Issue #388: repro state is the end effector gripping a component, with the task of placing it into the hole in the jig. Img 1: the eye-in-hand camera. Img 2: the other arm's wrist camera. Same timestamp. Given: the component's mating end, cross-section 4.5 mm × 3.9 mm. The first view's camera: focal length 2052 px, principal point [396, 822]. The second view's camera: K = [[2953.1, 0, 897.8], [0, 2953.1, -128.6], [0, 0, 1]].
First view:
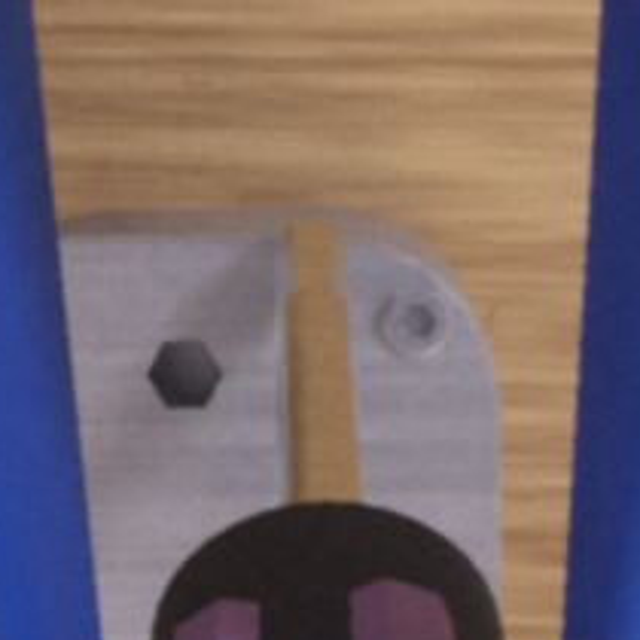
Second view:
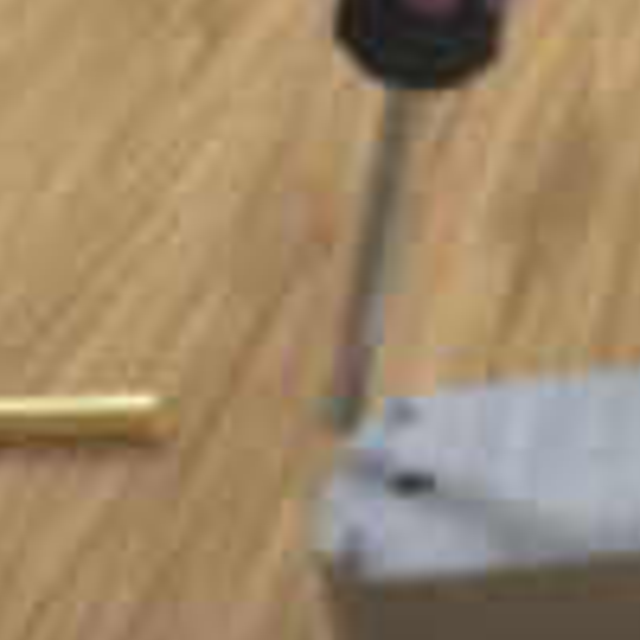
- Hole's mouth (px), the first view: [184, 374]
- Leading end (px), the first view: [311, 246]
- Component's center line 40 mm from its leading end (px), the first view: [326, 620]
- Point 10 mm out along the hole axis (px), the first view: [171, 401]
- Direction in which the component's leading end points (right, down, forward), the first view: [-0.05, -0.66, 0.75]
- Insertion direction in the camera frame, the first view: [-0.02, -0.36, 0.93]
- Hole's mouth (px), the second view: [411, 483]
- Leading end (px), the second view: [340, 428]
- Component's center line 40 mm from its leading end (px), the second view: [410, 66]
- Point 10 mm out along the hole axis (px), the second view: [394, 393]
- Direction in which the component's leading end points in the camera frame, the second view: [-0.22, 0.94, 0.26]
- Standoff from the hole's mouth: 3 mm
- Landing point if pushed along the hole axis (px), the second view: [344, 451]
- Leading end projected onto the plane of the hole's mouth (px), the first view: [312, 241]
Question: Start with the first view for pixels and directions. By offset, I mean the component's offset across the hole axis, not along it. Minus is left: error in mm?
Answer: 8 mm
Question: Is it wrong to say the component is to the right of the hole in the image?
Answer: No
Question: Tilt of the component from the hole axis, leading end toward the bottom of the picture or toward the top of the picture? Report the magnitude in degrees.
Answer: Up, 20°
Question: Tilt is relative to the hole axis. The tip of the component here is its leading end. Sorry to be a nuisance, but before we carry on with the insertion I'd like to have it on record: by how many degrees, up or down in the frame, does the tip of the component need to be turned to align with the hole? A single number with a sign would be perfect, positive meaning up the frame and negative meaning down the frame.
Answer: -20°
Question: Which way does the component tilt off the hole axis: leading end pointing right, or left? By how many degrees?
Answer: Left, 2°
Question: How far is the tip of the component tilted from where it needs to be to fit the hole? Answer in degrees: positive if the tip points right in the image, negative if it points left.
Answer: -2°
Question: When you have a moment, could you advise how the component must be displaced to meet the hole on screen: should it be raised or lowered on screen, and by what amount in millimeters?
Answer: Lowered, 8 mm
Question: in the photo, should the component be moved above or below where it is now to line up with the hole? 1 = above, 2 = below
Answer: 2
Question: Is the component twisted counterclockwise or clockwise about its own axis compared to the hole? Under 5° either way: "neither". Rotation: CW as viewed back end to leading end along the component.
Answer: neither
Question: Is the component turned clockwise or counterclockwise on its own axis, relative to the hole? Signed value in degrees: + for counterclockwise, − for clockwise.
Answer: -1
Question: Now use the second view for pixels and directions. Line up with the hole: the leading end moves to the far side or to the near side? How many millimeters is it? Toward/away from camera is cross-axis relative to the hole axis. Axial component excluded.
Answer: Near side, 10 mm
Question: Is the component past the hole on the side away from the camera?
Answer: Yes
